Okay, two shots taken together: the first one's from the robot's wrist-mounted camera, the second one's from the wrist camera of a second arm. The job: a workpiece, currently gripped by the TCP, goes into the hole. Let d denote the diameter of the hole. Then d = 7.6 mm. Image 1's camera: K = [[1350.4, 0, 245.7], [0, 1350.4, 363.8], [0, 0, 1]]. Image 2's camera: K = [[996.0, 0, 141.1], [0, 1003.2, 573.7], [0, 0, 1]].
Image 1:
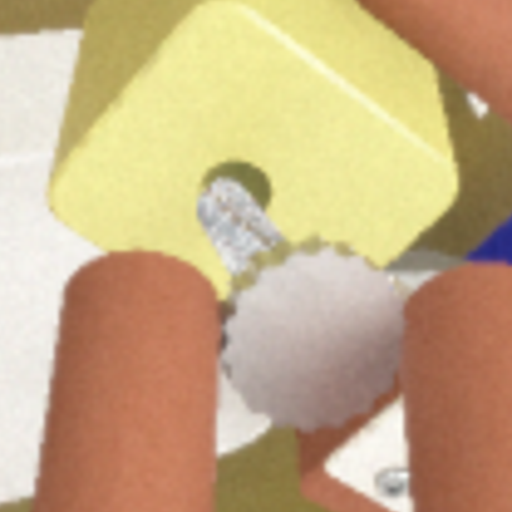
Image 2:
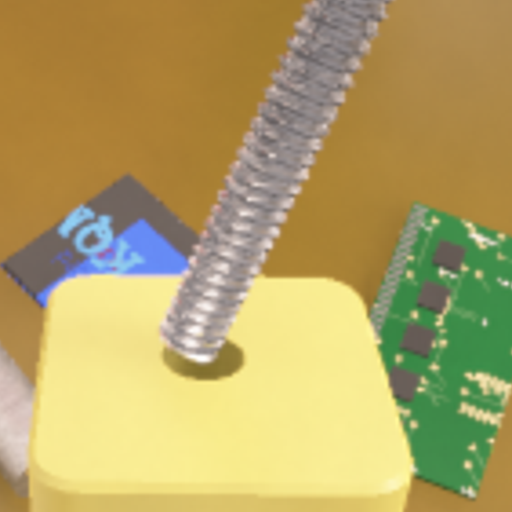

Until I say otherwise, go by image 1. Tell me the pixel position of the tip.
[223, 207]

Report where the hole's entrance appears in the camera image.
[235, 192]

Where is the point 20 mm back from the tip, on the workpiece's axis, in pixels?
[262, 264]

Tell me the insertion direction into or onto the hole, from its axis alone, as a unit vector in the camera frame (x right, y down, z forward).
[0.01, -0.63, 0.77]

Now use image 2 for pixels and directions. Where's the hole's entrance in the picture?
[203, 356]

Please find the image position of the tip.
[186, 344]

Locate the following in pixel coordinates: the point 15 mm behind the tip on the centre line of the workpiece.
[261, 186]

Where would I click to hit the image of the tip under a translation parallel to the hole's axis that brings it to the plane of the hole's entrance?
[186, 355]

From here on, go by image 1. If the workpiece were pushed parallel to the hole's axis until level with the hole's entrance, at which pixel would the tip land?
[223, 201]

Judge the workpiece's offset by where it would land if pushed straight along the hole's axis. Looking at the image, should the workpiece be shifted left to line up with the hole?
No

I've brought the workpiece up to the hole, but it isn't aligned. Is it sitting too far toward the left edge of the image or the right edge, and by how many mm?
The left edge, 1.1 mm

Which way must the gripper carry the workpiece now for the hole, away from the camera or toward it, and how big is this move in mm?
Toward the camera, 1.1 mm.

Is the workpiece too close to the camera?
No.

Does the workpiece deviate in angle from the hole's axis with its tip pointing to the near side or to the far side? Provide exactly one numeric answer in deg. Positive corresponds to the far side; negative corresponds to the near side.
18

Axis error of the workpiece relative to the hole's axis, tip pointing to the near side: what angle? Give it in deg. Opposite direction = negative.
-18

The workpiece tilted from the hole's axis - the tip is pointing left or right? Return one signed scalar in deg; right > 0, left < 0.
-11

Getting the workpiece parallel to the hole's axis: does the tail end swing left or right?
left
